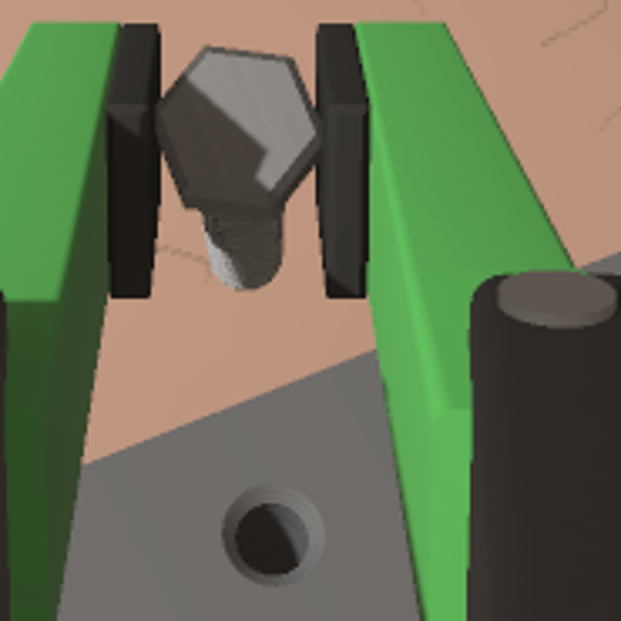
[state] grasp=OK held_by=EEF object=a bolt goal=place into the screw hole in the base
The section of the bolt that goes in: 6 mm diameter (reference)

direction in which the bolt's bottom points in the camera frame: [0.02, 0.31, 0.95]

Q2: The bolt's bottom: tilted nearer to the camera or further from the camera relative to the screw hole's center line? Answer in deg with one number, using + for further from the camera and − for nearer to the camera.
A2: 15

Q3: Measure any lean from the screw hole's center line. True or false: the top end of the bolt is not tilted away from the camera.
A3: True

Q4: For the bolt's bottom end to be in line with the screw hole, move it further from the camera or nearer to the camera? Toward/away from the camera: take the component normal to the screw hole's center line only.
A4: nearer
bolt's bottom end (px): (246, 255)
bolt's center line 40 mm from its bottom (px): (238, 128)

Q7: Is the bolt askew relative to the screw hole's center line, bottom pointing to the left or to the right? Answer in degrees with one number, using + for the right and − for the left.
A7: 2

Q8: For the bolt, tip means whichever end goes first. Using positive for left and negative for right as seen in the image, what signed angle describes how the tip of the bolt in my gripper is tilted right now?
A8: -2°
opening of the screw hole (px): (273, 534)
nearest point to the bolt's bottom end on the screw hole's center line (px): (332, 366)
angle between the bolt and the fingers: 33°
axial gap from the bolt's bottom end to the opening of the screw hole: 43 mm
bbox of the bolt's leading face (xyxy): [209, 219, 282, 291]
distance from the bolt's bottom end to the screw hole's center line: 11 mm
